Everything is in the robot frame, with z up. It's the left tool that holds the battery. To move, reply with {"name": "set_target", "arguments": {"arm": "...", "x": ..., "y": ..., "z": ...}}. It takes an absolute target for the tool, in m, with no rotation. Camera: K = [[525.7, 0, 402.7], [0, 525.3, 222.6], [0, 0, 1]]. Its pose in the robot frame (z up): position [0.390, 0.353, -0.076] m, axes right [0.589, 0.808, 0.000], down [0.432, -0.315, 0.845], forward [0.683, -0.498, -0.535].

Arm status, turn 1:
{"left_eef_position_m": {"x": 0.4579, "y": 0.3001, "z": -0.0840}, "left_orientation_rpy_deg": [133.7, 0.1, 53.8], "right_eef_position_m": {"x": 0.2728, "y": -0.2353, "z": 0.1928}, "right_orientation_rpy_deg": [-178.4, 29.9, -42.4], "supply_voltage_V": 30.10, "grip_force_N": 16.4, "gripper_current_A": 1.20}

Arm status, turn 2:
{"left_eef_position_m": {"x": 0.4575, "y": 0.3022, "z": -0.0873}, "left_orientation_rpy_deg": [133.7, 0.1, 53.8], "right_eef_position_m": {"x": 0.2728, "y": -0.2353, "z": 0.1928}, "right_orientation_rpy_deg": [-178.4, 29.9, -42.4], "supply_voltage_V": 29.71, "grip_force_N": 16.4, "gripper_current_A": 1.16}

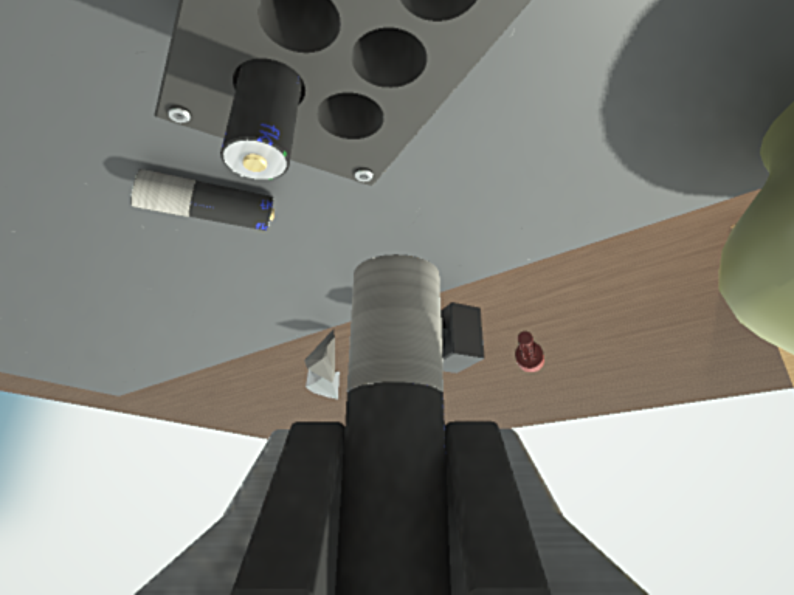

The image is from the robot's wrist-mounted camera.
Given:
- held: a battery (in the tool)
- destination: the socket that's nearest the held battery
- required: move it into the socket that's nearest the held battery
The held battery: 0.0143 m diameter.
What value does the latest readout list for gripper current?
1.16 A
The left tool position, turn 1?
{"x": 0.4579, "y": 0.3001, "z": -0.0840}
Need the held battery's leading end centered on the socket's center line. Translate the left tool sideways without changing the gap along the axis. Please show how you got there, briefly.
Now at {"x": 0.4575, "y": 0.3022, "z": -0.0873}
Move by {"x": -0.0013, "y": -0.0014, "z": 0.0000}
x: 0.4575 - 0.0013 = 0.4562
y: 0.3022 - 0.0014 = 0.3008
z: -0.0873 + 0.0000 = -0.0873
So: {"name": "set_target", "arguments": {"arm": "left", "x": 0.4562, "y": 0.3008, "z": -0.0873}}
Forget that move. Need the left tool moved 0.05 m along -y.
{"name": "set_target", "arguments": {"arm": "left", "x": 0.4575, "y": 0.2522, "z": -0.0873}}
